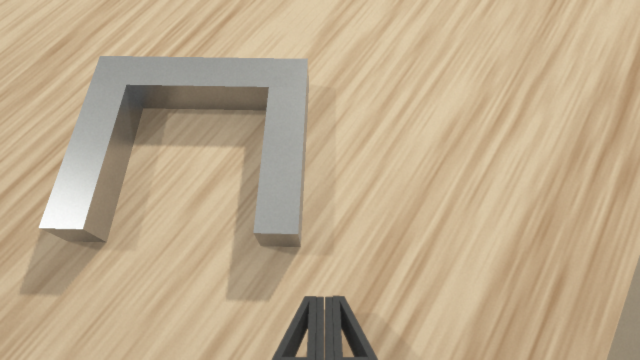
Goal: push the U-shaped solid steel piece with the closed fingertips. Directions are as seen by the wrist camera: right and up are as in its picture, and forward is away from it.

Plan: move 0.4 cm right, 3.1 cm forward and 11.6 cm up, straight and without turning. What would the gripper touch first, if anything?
Nothing

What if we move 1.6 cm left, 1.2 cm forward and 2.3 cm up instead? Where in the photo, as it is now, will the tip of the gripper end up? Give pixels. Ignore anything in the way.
[279, 233]

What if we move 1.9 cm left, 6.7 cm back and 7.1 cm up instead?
[208, 2]

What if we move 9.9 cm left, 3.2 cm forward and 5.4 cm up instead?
[84, 153]

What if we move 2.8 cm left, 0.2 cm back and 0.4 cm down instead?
[238, 321]

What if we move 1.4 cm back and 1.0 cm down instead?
[325, 355]
